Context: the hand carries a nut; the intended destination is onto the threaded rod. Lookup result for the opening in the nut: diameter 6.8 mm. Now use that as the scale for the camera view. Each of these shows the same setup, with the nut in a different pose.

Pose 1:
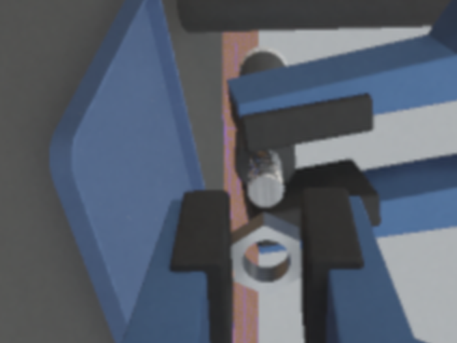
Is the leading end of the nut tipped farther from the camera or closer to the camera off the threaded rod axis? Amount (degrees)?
0°

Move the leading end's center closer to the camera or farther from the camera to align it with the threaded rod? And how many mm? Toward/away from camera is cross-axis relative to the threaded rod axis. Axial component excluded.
0 mm

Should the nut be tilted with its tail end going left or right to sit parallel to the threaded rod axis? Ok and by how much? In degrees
0°

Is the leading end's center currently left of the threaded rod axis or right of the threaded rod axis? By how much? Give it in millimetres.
0 mm

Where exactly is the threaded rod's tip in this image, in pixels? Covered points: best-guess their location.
x=265, y=191

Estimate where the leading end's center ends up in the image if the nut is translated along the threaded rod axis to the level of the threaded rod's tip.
x=265, y=191

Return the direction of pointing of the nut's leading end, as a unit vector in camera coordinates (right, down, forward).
[0.00, -0.46, 0.89]

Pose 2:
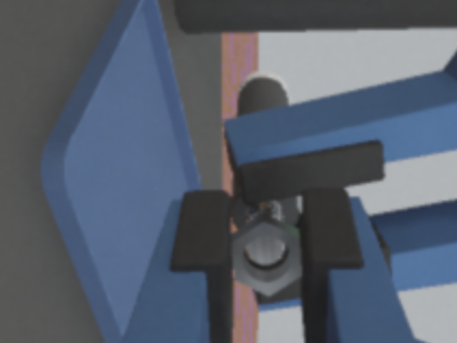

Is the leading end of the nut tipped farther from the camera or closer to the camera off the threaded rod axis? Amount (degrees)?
9° farther

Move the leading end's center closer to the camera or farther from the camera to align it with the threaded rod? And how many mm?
2 mm farther

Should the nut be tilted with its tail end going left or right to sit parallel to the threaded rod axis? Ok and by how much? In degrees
0°

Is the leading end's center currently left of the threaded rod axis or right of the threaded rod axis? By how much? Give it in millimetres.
0 mm

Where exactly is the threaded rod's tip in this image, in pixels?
x=265, y=248

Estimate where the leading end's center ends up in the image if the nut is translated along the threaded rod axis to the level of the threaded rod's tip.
x=266, y=237

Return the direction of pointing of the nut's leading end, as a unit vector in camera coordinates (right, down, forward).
[0.00, -0.32, 0.95]

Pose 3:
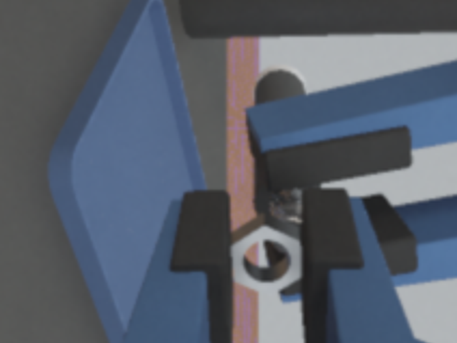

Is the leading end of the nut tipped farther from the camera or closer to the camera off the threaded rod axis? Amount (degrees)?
0°

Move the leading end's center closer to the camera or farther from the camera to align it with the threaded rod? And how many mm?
0 mm

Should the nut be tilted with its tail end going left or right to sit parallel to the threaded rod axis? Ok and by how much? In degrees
1° left

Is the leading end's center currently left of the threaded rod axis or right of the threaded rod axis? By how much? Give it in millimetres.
4 mm left

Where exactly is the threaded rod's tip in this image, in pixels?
x=290, y=236

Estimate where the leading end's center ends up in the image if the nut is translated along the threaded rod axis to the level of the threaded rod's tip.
x=265, y=240

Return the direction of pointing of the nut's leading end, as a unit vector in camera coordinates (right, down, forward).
[-0.01, -0.46, 0.89]
